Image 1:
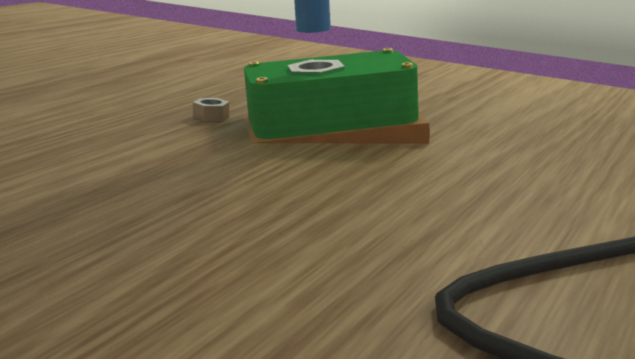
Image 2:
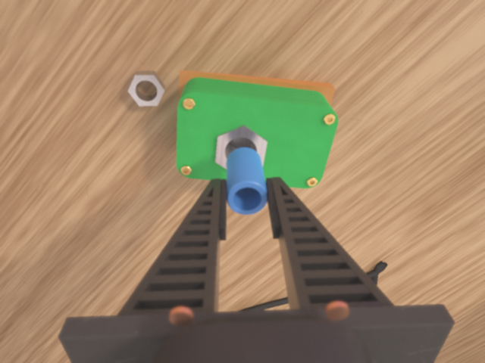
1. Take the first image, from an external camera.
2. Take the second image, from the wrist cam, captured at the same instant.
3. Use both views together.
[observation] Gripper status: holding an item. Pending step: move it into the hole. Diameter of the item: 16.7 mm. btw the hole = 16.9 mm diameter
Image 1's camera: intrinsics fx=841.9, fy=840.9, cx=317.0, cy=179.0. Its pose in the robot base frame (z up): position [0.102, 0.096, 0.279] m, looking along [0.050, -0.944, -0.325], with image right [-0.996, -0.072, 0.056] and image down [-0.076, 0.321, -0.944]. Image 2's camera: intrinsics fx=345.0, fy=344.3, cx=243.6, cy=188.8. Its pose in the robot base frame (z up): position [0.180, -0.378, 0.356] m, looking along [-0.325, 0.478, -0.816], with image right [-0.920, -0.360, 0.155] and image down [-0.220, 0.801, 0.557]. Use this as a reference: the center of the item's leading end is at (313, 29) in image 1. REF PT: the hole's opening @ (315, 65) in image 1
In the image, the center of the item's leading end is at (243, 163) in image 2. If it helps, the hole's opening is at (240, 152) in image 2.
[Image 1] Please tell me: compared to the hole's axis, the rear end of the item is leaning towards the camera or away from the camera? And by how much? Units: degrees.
0 degrees

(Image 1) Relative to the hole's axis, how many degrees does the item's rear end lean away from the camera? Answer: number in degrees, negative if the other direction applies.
0

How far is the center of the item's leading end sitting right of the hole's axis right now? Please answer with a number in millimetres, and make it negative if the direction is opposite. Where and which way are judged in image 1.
0

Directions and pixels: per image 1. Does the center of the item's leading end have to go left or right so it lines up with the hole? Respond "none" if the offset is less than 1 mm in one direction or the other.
none

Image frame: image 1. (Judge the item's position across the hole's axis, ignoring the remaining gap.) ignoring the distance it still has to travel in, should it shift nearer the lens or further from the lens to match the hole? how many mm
nearer the lens, 3 mm

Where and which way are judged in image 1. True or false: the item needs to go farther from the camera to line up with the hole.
False
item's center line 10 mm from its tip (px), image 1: (312, 8)
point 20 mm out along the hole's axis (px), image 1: (312, 24)
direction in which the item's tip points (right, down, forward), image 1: [0.05, 0.94, 0.34]
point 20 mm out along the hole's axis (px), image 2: (242, 171)
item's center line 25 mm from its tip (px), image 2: (246, 192)
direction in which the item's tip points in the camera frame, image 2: [-0.05, -0.55, 0.83]
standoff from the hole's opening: 17 mm
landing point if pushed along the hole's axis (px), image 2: (242, 147)
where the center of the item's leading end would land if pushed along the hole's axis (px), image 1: (315, 64)
